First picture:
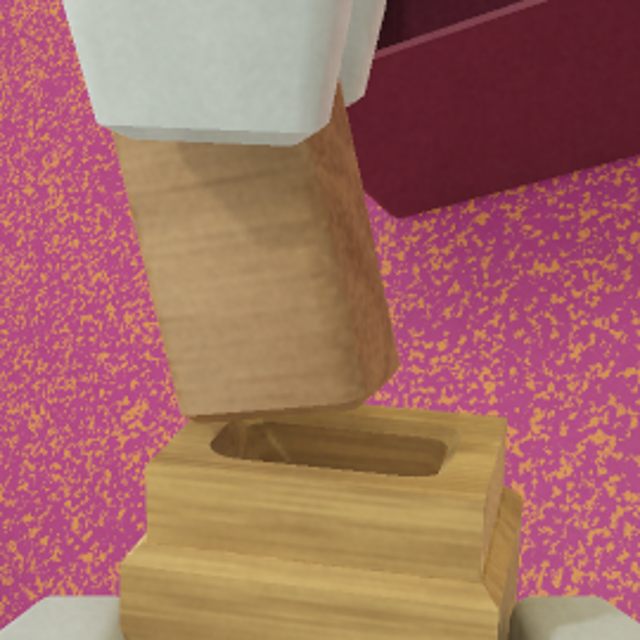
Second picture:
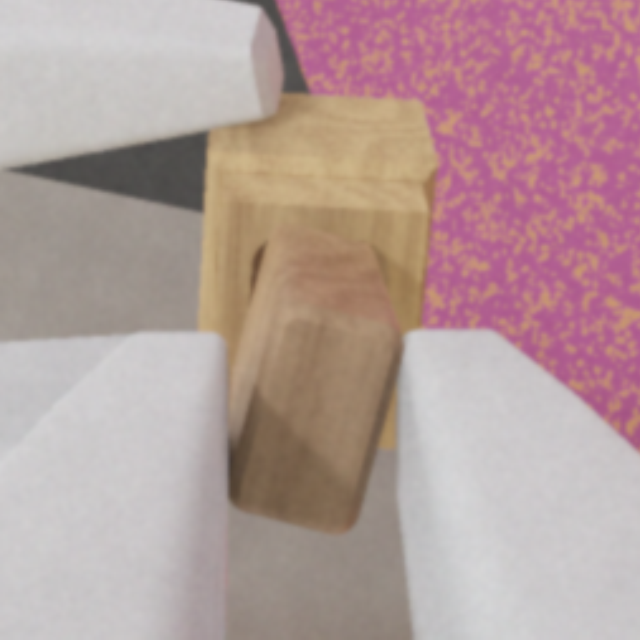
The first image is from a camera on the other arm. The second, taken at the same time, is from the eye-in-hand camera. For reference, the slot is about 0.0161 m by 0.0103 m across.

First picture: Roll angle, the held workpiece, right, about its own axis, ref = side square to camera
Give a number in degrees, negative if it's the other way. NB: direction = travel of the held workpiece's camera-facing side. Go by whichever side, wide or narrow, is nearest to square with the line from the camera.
-29
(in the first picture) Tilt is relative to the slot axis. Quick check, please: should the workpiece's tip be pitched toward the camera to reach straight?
No
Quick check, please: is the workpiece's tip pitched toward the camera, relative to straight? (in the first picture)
Yes
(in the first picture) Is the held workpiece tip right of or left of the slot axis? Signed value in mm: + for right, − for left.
-3.4
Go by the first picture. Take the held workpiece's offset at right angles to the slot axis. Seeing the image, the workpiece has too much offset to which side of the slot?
The left
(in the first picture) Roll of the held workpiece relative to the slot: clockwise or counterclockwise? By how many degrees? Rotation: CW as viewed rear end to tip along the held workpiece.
Clockwise, 12 deg
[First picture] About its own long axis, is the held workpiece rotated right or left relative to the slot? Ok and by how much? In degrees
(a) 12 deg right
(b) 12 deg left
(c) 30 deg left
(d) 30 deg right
b
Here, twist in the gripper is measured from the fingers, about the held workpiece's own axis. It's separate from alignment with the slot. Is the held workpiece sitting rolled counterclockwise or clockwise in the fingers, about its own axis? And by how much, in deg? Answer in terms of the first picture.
Clockwise, 16 deg
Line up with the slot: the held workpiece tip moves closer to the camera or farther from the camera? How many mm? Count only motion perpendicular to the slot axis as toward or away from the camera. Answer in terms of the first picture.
Farther, 0.7 mm
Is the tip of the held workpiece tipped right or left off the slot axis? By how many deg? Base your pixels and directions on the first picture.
Right, 14 deg
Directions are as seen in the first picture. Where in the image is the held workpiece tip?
x=292, y=400
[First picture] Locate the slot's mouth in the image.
x=337, y=439
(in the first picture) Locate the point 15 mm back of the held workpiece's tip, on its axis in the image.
x=248, y=205
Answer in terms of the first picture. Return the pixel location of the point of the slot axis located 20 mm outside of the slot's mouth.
x=344, y=177
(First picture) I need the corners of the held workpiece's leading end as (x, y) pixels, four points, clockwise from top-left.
x=191, y=424, x=238, y=390, x=393, y=376, x=354, y=411
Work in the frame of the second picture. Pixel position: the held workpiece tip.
x=303, y=314
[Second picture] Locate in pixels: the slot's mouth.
x=315, y=328
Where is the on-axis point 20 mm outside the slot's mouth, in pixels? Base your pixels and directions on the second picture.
x=323, y=464
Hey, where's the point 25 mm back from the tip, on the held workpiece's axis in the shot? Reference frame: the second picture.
x=315, y=414
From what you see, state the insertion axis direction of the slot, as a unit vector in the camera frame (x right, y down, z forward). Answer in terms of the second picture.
[-0.01, -0.28, 0.96]
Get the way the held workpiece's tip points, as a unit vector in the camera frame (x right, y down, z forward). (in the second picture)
[-0.01, -0.04, 1.00]
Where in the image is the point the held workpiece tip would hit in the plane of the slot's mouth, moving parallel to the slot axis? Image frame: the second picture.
x=302, y=296
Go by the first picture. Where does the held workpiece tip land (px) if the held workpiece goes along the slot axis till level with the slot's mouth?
x=291, y=441
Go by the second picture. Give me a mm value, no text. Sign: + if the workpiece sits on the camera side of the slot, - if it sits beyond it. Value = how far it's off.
3.3
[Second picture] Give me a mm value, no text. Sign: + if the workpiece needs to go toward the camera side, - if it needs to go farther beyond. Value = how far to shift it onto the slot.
-3.3
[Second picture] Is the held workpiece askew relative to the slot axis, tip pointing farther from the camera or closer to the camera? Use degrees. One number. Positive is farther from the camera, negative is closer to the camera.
14
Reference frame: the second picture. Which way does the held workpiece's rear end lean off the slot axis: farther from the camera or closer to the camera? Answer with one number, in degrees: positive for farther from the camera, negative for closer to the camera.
-14
